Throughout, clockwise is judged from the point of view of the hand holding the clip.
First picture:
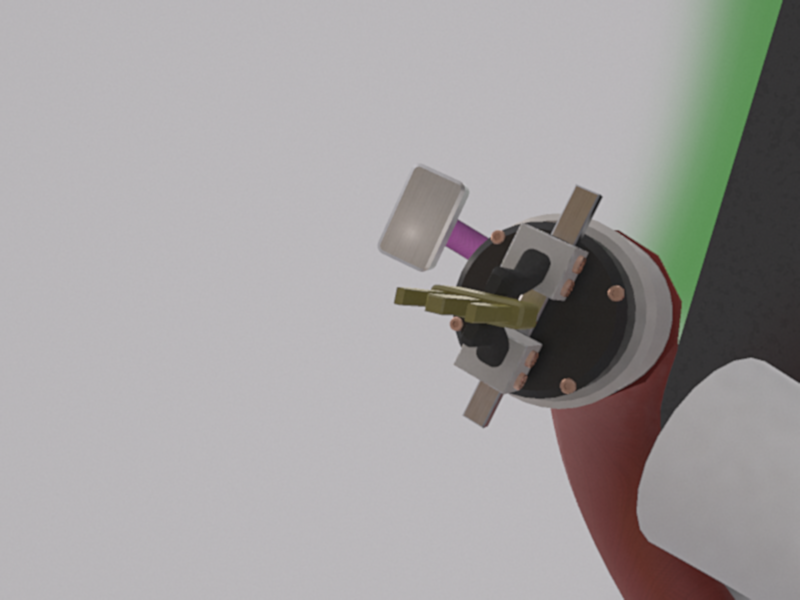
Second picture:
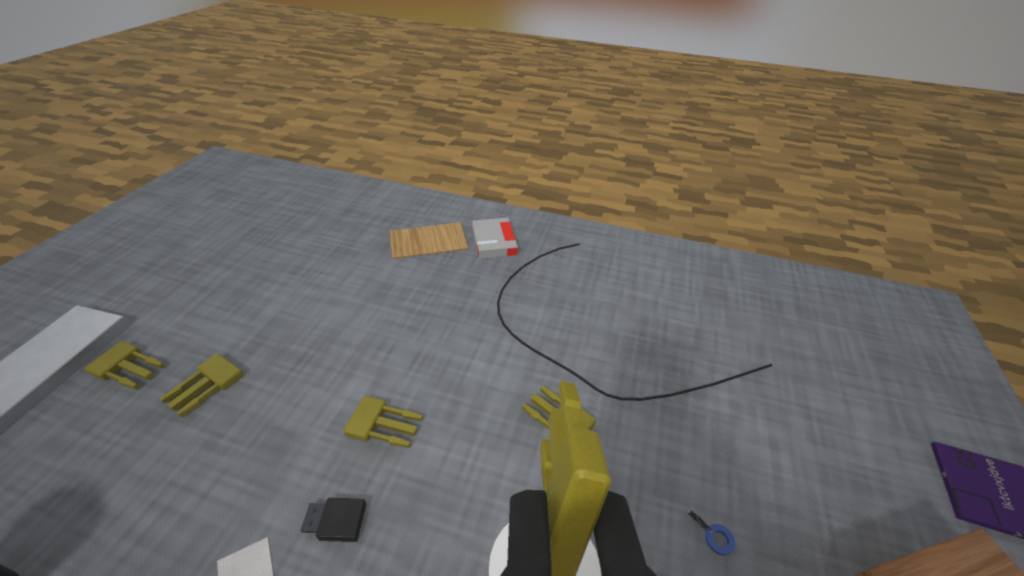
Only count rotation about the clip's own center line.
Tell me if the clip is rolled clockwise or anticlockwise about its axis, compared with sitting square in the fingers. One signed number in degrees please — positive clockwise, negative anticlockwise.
15

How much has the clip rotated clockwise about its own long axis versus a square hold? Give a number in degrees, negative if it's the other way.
15

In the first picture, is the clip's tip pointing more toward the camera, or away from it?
toward
